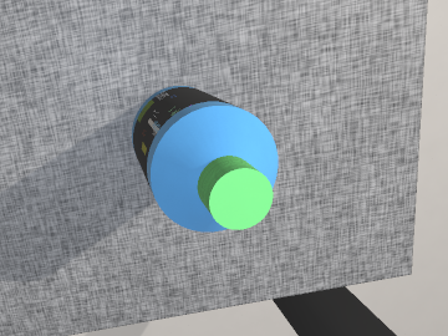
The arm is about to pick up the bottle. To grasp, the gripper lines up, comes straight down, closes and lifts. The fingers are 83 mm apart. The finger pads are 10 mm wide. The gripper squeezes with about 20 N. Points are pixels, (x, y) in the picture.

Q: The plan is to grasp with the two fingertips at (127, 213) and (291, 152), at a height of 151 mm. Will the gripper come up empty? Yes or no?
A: No
